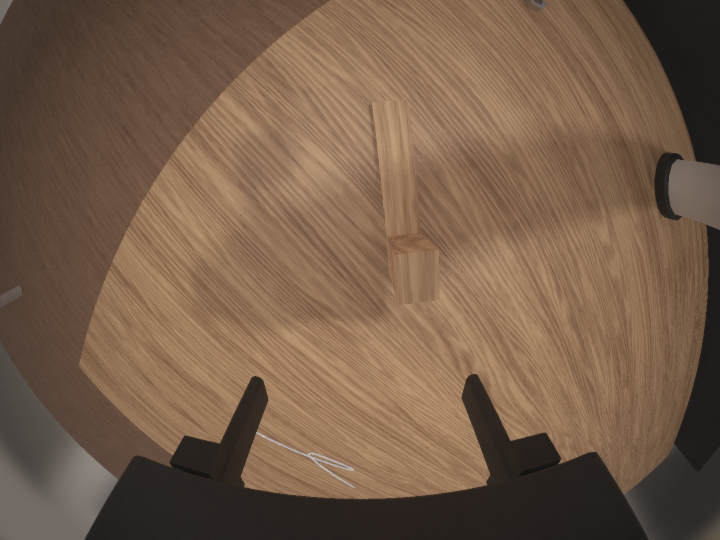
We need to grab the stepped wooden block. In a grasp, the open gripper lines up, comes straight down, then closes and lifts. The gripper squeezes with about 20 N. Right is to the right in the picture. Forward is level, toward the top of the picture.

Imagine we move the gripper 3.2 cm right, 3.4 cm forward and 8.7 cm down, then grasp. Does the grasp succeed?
Yes

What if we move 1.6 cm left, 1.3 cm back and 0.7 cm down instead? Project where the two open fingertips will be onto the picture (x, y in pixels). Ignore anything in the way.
(248, 395) and (427, 399)

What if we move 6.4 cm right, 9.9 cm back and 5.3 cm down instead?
(379, 433) and (489, 422)
